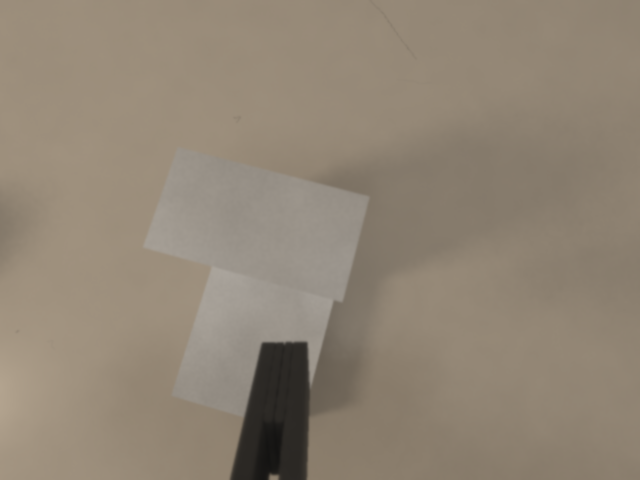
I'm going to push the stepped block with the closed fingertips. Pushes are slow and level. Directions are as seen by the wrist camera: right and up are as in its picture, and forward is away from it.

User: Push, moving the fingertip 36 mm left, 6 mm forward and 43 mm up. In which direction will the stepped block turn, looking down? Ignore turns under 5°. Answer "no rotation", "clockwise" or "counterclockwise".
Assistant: clockwise

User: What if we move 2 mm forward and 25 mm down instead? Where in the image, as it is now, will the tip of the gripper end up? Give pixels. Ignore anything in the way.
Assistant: [287, 456]

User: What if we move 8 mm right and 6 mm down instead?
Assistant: [315, 390]

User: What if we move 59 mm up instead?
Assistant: [286, 143]

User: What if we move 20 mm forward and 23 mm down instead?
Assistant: [293, 412]

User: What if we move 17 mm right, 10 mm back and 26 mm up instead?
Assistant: [353, 270]
